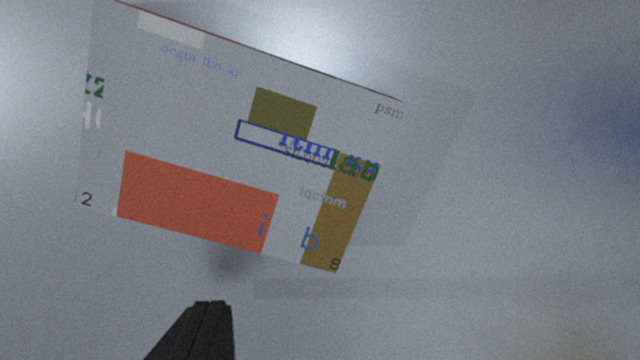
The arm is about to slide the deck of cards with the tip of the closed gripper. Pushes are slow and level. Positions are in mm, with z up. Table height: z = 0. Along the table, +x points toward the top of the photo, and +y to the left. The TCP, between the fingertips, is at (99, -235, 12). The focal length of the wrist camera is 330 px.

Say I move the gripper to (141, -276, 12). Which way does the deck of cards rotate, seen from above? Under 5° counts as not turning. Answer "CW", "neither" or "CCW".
CCW
